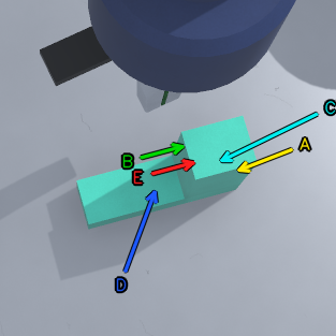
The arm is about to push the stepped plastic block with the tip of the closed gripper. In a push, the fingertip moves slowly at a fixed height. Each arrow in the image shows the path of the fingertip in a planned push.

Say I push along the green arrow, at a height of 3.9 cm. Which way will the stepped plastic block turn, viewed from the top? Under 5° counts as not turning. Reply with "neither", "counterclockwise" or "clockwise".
clockwise
